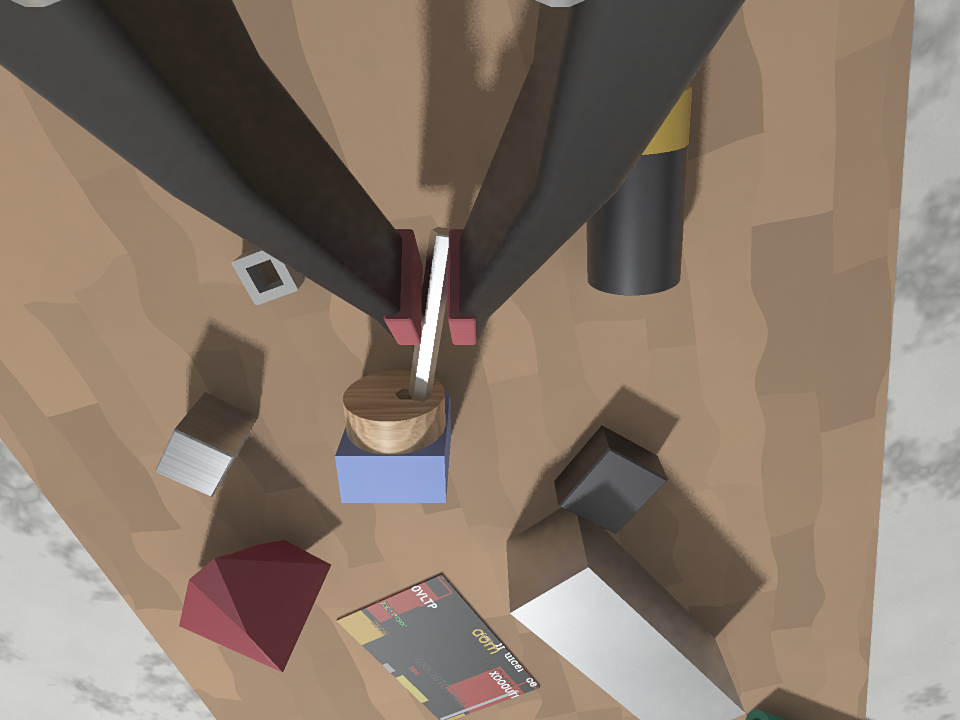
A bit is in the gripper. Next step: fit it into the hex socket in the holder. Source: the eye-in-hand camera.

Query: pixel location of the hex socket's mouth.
(407, 393)
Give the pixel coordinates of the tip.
(419, 395)
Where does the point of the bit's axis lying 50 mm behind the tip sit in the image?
(442, 239)
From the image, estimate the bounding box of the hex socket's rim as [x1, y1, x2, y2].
[395, 388, 419, 399]
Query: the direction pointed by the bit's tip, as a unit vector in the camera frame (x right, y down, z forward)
[-0.17, 0.84, 0.52]
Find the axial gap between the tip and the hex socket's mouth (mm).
1 mm
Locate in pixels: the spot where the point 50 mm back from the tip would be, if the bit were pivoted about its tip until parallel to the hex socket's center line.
(410, 232)
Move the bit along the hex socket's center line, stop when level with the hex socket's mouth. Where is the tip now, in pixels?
(419, 397)
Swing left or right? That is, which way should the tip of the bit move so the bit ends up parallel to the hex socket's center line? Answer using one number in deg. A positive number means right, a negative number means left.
9
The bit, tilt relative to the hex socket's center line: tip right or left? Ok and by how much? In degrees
Left, 9 degrees
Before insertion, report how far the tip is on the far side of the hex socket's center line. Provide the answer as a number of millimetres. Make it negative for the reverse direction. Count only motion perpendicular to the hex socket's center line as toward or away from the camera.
-3
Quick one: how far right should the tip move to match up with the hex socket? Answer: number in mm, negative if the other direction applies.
-4
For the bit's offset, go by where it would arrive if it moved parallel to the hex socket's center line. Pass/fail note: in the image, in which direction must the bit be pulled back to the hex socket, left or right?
Left
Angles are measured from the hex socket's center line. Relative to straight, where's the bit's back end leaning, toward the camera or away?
It's leaning toward the camera.
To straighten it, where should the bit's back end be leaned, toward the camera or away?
It should be leaned away from the camera.
